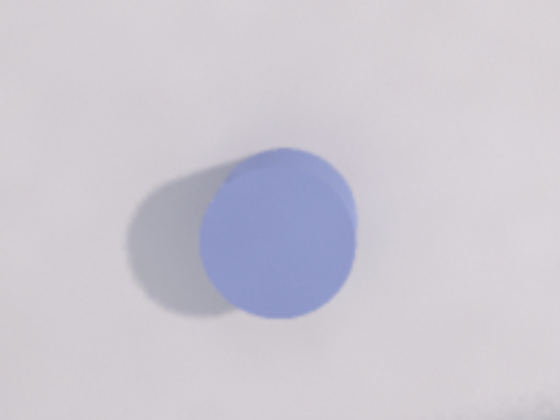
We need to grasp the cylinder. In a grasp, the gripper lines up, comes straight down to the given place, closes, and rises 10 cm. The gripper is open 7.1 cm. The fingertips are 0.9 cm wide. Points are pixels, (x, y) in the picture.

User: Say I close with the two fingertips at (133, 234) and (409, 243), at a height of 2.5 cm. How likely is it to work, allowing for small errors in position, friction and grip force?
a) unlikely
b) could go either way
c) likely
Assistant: b
